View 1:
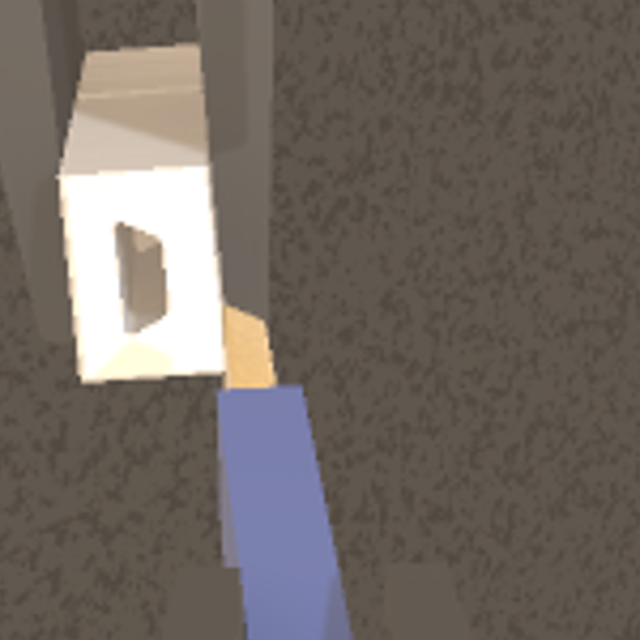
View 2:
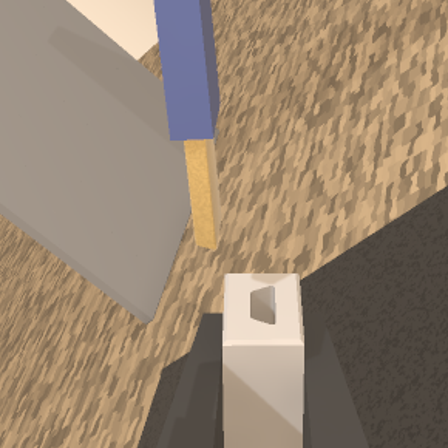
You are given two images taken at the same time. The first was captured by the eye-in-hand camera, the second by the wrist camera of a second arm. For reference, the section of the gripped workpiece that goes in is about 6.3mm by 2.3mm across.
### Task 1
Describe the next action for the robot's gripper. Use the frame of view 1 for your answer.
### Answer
Tilt the gripped workpiece's rear end 4° left, pivoting on its tip. Twist it 3° counterclockwise, as seen from its rear end. Shift the gripped workpiece 5.8 mm left and 1.2 mm toward the camera. Then slide it straight in.
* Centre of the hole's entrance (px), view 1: (142, 278)
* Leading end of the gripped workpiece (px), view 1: (244, 359)
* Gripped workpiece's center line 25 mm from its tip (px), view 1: (280, 587)
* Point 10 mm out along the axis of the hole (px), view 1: (133, 351)
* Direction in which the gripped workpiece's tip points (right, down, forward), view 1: [-0.05, -0.26, 0.96]
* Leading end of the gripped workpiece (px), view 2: (208, 233)
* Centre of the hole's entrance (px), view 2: (262, 304)
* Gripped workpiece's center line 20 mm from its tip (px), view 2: (188, 52)
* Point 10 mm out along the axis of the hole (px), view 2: (262, 220)
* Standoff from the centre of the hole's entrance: 7.2 mm
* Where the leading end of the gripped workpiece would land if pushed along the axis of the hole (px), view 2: (209, 293)
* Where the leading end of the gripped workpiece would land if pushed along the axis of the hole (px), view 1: (246, 305)
